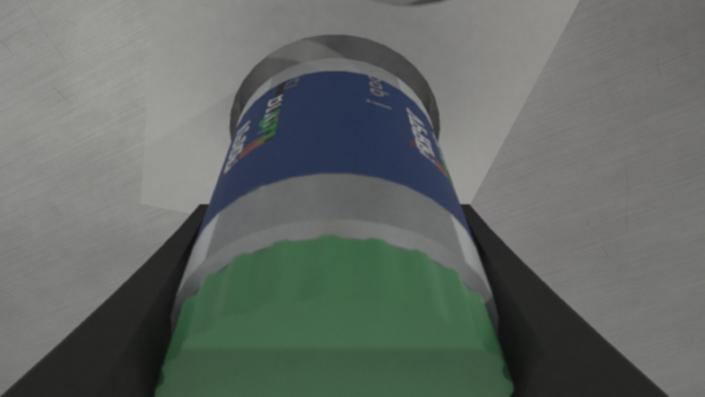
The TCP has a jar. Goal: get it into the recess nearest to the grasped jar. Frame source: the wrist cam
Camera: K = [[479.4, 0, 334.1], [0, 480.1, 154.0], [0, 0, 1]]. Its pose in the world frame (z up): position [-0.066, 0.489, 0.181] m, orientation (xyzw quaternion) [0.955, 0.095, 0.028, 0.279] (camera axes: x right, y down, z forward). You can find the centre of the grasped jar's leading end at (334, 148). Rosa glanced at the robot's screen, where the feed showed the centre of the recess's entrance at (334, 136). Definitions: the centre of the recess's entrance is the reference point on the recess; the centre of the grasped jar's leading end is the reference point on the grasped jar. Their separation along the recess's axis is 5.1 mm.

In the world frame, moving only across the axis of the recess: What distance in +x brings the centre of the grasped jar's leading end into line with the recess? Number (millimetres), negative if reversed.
0
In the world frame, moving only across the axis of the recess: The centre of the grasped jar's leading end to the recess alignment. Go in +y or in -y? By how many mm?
+y, 1 mm
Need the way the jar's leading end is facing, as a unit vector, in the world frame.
[0.00, 0.00, -1.00]
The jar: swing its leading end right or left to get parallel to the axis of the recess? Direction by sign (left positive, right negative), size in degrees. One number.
0.0
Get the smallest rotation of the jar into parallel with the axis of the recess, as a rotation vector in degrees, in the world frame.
[0, 0, 0]
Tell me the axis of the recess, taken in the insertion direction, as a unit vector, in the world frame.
[0.00, 0.00, -1.00]
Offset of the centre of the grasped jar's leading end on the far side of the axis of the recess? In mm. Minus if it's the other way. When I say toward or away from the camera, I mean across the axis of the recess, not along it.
1
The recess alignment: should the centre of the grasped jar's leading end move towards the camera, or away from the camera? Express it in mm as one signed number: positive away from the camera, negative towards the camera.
-1
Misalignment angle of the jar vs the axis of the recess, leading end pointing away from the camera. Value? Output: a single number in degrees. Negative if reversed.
0.1
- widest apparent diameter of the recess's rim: 211 px
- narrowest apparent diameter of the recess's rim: 182 px
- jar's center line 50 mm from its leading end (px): (334, 263)
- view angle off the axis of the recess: 30.4°
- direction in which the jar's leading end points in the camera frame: [0.00, -0.54, 0.84]
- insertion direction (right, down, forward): [0.00, -0.54, 0.84]
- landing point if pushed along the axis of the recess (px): (334, 140)
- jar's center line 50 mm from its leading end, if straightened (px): (334, 263)
